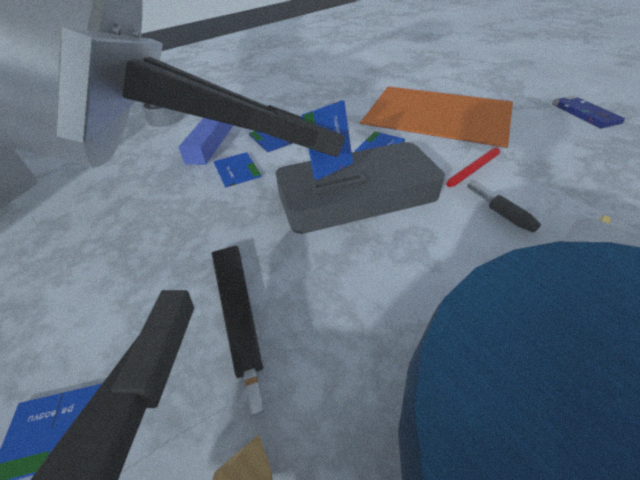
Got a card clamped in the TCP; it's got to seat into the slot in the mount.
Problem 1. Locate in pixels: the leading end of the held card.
(334, 171)

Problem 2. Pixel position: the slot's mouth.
(338, 181)

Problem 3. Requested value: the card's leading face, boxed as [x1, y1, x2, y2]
[314, 162, 353, 180]

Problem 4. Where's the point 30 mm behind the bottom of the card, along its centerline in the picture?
(324, 111)

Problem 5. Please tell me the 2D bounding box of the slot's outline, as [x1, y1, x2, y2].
[315, 175, 361, 187]

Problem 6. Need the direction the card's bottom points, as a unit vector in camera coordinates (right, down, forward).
[0.18, 0.82, 0.53]

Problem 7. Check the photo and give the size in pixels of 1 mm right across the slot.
1.9

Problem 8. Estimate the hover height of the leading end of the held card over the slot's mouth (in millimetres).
7 mm

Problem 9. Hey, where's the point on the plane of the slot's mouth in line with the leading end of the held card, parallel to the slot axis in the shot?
(334, 182)

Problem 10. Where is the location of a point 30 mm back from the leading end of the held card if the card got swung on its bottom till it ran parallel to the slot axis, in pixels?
(333, 115)

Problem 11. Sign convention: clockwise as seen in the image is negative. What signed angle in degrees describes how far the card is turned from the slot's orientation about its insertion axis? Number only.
20.0

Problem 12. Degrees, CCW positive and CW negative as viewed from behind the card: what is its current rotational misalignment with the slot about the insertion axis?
20.0°

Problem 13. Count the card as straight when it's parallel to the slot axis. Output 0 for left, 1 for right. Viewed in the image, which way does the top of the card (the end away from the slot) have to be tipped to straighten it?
1

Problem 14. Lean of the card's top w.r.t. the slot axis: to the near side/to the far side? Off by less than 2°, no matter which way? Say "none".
far side

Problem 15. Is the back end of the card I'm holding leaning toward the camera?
No.

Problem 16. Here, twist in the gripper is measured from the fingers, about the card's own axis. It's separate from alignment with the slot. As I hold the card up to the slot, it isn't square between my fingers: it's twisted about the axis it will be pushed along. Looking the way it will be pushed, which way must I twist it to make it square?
Clockwise
